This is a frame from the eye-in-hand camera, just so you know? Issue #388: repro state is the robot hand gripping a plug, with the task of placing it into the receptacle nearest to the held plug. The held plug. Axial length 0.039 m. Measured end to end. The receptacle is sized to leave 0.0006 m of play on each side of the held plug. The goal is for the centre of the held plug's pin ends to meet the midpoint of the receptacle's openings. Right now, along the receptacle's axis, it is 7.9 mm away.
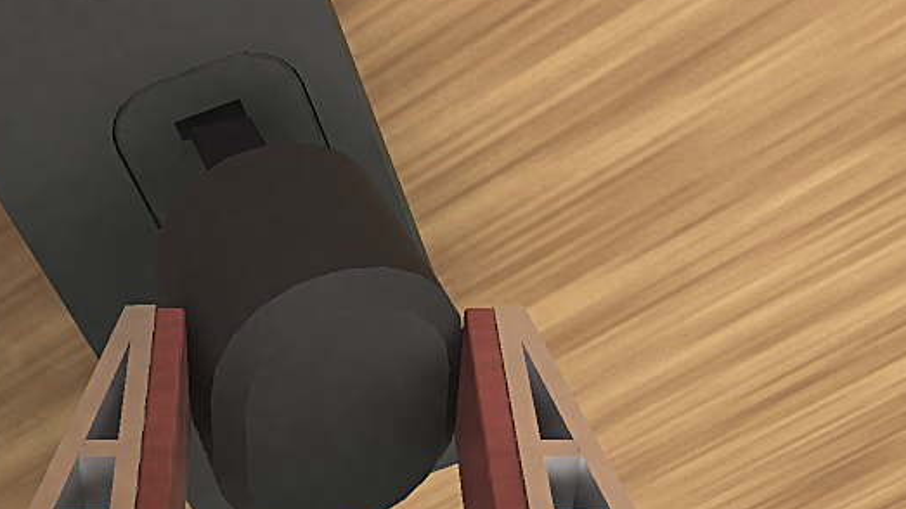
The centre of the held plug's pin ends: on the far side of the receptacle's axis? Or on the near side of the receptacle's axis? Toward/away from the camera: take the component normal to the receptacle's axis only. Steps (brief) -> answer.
Tip at [222, 178], receptacle at [231, 162]
Gap along the axis ≈ 7.9 mm
Pushed straight in, it lands at [213, 133]
Its miss has a component of 31.7 px to the near side
Scale that way ≈ 7.27 px/mm
Offset = 31.7 / 7.27 = 4.4 mm
Answer: Near side
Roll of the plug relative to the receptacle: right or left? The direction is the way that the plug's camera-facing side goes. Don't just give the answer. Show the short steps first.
Across its tip, its midline runs from [193, 183] to [251, 172]
Matched to the receptacle, that would run from [195, 191] to [249, 165]
So it's rolled about 19° right
Answer: Right
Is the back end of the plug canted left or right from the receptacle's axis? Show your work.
Tip at [222, 178]
30 mm back along its center line: [313, 355]
If it were straight, that would be at [261, 382]
The difference has a component of 55.9 px right
At about 11.14 px/mm, that's 55.9 / 11.14 = 5.0 mm
Its back end leans asin(5.0 / 30) = 10° that way, so its tip points left
Answer: Right
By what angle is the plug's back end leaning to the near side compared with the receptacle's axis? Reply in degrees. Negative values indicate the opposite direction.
3
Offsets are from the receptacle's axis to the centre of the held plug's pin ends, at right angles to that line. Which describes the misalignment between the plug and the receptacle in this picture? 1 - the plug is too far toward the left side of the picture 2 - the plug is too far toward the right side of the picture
1
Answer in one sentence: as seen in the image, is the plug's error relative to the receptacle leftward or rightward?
Its error is leftward.
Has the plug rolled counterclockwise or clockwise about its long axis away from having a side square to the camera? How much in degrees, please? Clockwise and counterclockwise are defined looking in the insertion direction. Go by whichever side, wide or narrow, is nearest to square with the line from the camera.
Clockwise, 20 degrees
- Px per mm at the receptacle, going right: 9.1
